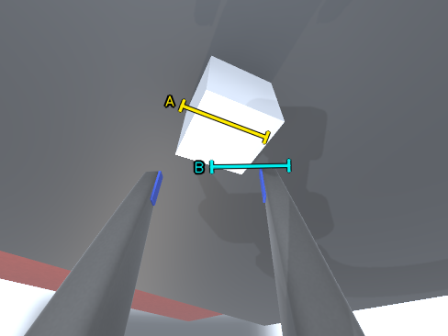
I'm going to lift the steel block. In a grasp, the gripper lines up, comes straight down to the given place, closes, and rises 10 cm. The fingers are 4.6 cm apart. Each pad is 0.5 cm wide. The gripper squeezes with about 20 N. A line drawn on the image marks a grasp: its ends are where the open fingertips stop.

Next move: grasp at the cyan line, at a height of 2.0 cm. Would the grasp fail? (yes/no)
yes
